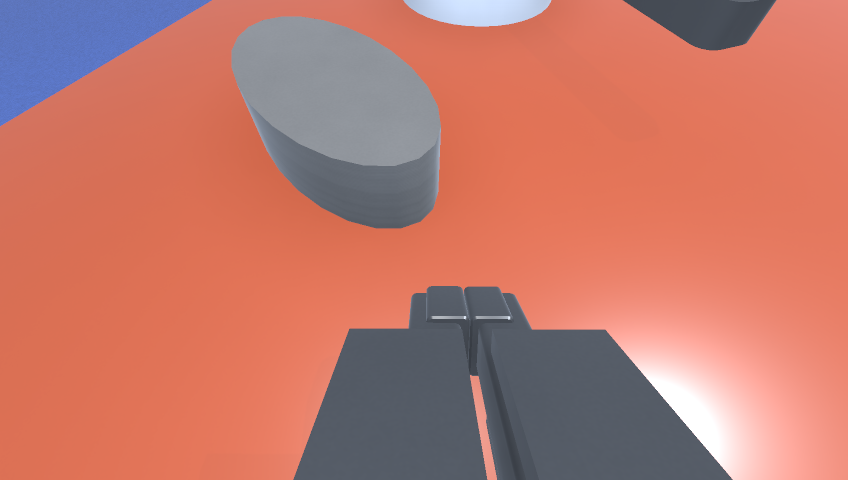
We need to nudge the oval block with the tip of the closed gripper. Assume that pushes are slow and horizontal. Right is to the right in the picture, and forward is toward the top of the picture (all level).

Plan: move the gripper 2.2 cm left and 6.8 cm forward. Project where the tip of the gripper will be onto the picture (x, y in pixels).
(393, 146)

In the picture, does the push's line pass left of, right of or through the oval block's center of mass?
Right of it

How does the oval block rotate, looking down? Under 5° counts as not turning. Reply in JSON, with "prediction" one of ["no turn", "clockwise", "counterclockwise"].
{"prediction": "counterclockwise"}

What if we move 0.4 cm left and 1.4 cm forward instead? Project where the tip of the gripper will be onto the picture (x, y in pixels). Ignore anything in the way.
(446, 268)

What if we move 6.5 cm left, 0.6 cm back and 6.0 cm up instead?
(22, 171)

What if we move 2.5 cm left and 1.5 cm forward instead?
(375, 265)
